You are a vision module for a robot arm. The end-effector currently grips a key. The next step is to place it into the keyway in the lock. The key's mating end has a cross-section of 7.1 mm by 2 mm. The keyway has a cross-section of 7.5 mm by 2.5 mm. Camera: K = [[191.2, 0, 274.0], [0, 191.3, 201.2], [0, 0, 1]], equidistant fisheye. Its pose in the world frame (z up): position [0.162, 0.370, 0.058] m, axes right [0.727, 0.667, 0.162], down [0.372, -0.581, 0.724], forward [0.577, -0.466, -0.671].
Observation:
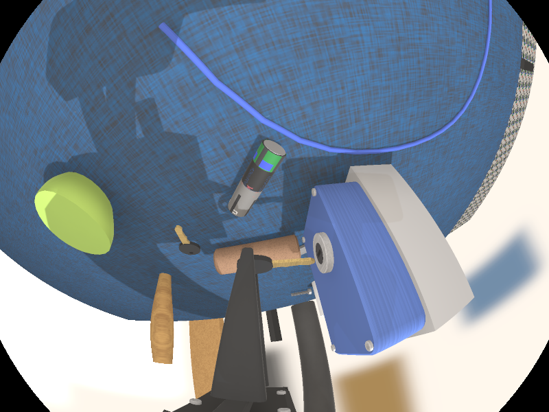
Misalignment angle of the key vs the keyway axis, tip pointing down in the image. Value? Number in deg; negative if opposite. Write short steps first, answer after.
Tip at [314, 261]
30 mm back along its center line: [263, 264]
If it were straight, that would be at [263, 269]
The difference has a component of 4.7 px up in the image
At about 1.73 px/mm, that's 4.7 / 1.73 = 2.7 mm
Its back end leans asin(2.7 / 30) = 5° that way, so its tip points down in the image
Answer: 5

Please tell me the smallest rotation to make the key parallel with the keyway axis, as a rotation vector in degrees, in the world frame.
[-3, 3, 4]

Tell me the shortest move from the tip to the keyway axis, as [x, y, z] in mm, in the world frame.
[-1.7, 1.9, -3.1]

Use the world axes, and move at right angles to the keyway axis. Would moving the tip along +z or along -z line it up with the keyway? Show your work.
Move down in the image ≈ -3.9 mm, along [0.27, -0.30, 0.92]
Move farther from the camera ≈ -1.1 mm, along [0.62, -0.67, -0.40]
z: -3.9 × 0.92 + -1.1 × -0.4 = -3.1 mm
Answer: -z

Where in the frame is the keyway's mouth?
[319, 253]

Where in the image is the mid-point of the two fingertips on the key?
[250, 258]

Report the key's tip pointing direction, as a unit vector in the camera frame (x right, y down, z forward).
[0.99, -0.02, 0.11]

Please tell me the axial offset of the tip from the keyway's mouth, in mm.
3.4

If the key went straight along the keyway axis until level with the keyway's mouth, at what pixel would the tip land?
[319, 260]

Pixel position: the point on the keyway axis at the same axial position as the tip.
[313, 254]

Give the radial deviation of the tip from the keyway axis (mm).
4.1
